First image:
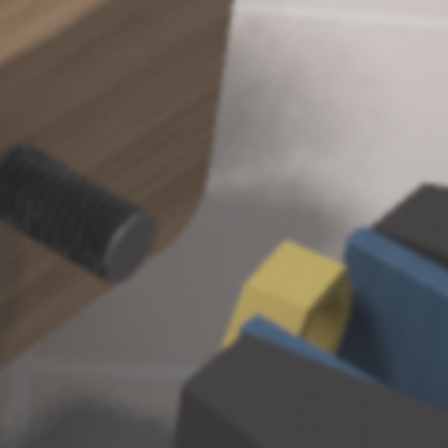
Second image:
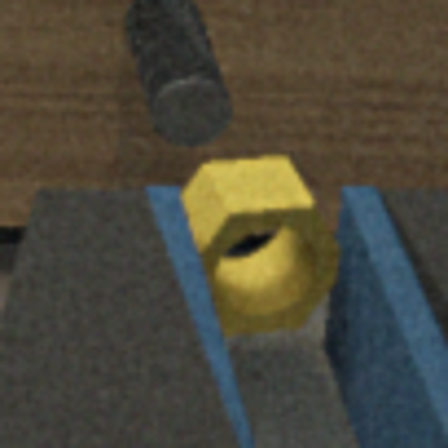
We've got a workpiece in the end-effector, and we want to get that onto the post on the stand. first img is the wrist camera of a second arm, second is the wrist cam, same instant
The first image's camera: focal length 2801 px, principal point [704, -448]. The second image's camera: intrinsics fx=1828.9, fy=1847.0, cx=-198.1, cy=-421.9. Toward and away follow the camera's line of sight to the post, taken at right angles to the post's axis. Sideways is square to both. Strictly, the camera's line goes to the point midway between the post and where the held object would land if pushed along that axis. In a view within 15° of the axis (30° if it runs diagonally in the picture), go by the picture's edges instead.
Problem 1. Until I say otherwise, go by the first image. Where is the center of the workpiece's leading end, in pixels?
[257, 312]
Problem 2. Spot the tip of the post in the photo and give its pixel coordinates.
[132, 250]
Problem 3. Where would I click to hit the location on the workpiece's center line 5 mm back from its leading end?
[317, 339]
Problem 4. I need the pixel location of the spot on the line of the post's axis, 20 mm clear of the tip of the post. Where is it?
[350, 375]
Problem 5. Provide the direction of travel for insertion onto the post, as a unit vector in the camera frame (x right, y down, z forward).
[-0.85, -0.35, 0.38]
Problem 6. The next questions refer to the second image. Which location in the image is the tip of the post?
[193, 115]
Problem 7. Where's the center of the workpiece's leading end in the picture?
[237, 218]
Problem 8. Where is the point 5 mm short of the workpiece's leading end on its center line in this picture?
[265, 270]
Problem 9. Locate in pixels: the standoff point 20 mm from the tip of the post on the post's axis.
[258, 317]
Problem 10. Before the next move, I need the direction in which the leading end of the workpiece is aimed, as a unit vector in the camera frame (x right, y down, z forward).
[-0.13, -0.34, 0.93]
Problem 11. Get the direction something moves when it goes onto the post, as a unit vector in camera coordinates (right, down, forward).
[0.00, -0.34, 0.94]
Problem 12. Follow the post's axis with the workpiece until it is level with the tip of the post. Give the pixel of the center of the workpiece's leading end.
[203, 114]
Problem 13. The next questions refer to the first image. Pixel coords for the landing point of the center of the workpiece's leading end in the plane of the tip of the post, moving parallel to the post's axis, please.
[139, 244]
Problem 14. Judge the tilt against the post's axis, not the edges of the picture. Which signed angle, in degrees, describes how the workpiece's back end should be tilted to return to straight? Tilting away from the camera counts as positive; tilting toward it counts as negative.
-5°
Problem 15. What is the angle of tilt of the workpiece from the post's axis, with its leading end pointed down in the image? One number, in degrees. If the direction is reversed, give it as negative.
+6
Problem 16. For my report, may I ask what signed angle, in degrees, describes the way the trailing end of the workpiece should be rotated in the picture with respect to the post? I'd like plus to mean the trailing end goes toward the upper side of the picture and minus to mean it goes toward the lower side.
-6°
